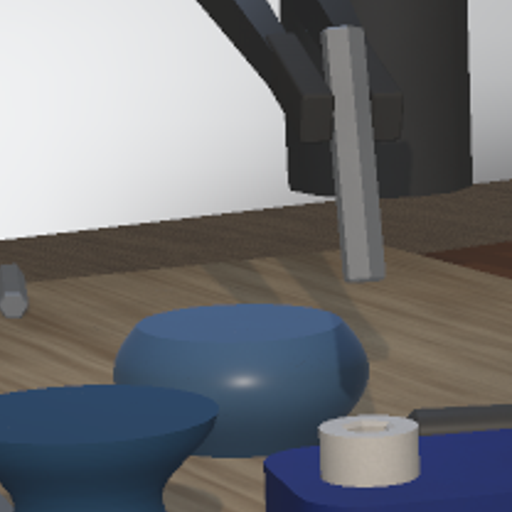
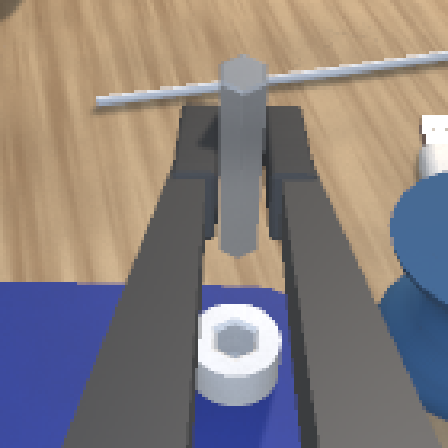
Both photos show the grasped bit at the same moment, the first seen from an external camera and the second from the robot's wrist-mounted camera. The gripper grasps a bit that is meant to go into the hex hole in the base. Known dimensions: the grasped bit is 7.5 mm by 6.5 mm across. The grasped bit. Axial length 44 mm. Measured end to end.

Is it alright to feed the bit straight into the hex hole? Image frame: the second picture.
Not yet. Swing the bit's top 14° away from the viewer, pivoting on its bottom. Then guide it straight in.
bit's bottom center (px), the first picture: (364, 281)
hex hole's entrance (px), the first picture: (368, 426)
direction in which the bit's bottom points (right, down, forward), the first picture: [0.08, 1.00, 0.05]
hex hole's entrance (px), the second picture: (235, 338)
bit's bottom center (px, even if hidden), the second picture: (237, 240)
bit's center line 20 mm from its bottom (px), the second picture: (240, 172)
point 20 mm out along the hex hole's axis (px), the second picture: (238, 263)
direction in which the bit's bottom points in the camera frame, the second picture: [0.00, 0.64, 0.76]
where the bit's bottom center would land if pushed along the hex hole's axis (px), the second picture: (234, 339)
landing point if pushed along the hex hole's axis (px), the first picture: (369, 425)
